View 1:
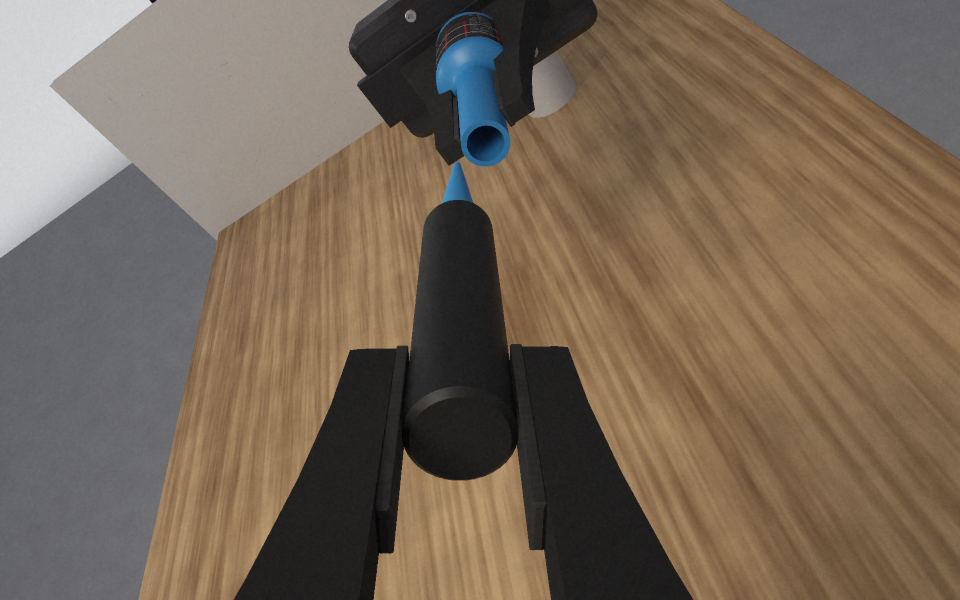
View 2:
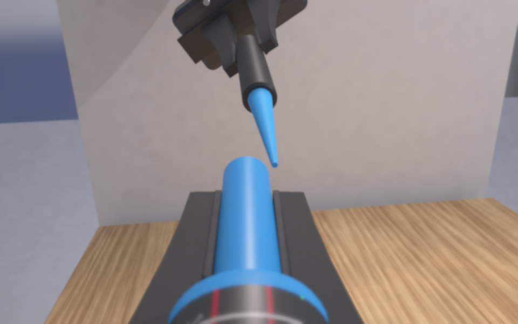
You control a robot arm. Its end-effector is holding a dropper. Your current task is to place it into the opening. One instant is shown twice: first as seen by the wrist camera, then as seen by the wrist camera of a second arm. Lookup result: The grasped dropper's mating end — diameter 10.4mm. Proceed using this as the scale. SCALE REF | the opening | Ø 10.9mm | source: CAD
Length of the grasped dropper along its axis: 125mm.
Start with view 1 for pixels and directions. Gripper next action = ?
Tilt the dropper's rear end 8° away from the viewer, pivoting on its tip. Shift the dropper 8.7 mm to the right and 3.3 mm toward the viewer. Then slide it straight in.
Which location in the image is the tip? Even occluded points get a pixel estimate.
(457, 165)
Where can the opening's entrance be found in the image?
(485, 143)
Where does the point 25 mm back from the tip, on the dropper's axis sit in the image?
(457, 193)
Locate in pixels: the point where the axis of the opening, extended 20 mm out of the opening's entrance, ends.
(490, 173)
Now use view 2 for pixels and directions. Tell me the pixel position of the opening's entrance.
(246, 177)
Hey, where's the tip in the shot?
(274, 165)
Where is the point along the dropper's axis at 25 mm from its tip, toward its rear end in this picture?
(266, 128)
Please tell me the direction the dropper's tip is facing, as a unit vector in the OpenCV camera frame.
[0.09, 0.55, -0.83]
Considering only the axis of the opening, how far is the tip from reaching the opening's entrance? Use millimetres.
5.5 mm
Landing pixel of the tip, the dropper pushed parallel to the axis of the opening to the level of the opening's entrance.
(276, 173)
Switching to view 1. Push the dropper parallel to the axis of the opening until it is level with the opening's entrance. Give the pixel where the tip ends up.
(456, 157)
